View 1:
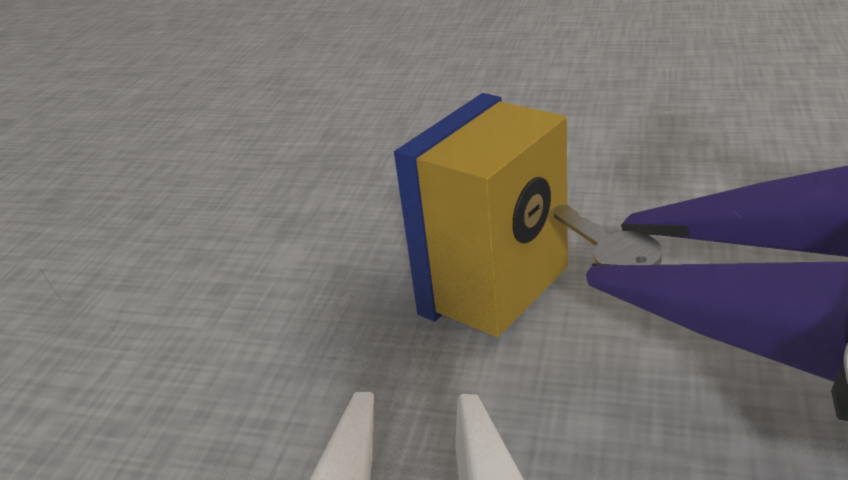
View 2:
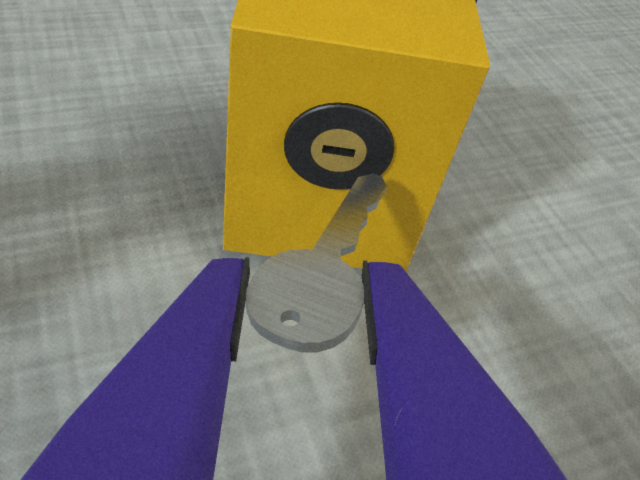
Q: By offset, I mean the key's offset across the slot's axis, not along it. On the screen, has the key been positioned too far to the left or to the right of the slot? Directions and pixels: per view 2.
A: It has been positioned too far to the right.

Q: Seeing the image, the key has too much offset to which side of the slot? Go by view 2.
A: The right

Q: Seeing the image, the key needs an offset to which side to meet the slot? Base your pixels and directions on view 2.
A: The left

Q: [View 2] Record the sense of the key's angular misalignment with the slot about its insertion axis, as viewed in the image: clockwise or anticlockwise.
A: anticlockwise

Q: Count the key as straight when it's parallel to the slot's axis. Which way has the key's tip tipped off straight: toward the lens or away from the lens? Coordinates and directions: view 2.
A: Away from the lens, by 4°.

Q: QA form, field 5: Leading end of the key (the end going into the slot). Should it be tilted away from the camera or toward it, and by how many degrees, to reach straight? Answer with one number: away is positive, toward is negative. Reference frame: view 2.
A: -4°

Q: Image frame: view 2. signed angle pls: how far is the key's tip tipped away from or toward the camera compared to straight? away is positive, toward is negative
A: +4°

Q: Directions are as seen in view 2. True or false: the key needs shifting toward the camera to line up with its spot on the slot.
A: True

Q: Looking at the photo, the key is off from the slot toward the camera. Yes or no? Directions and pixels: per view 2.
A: No

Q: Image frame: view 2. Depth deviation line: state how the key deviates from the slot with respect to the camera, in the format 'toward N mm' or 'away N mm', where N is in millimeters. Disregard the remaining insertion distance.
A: away 5.0 mm

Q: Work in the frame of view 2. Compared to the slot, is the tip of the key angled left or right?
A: Right.

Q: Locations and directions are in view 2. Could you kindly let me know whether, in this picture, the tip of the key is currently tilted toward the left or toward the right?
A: The tip is tilted toward the right.
